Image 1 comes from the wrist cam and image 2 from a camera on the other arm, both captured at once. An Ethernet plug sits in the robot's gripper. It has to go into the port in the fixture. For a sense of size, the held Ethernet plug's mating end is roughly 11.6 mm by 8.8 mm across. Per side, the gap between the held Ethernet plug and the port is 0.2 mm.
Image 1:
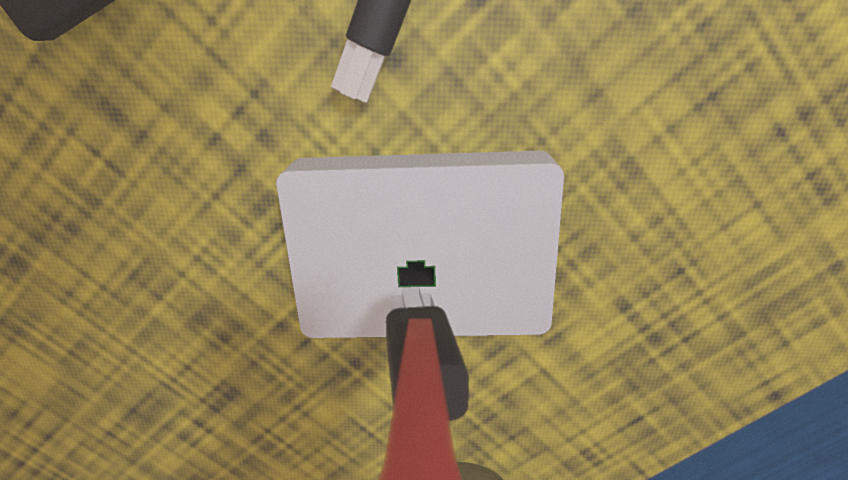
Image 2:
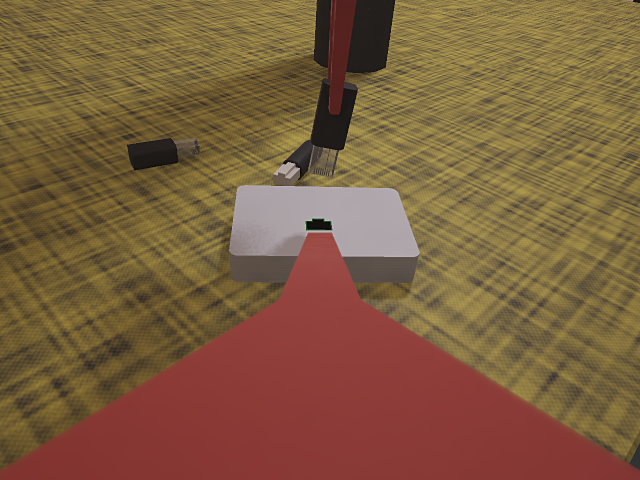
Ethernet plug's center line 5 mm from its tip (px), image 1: [412, 312]

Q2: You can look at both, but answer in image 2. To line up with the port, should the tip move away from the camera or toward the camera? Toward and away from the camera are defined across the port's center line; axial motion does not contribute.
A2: Toward

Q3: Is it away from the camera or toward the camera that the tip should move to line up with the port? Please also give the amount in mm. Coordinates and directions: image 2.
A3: Toward, 5.5 mm
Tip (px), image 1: [410, 304]
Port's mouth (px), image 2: [318, 225]

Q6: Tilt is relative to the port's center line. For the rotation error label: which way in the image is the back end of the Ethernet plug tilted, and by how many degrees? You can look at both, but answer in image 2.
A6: Right, 8°
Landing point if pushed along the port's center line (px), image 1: [414, 262]
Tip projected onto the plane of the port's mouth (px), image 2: [317, 219]
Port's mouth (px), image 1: [416, 276]
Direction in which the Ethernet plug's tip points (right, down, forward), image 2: [-0.20, 0.85, 0.48]
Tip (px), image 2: [320, 173]

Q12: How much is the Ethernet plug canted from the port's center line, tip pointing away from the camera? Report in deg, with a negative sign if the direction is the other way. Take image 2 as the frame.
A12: -7

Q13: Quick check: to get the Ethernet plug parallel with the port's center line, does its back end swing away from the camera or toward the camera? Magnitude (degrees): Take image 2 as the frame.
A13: Toward, 7°
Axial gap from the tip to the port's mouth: 26.8 mm
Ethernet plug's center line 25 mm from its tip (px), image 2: [331, 123]
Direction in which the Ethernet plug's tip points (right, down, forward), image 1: [-0.12, -0.29, 0.95]

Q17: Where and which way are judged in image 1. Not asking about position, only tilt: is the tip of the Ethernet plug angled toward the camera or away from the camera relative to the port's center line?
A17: Away

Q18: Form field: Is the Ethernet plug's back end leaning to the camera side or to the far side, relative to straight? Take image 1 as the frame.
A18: The back end leans 8° to the camera side.
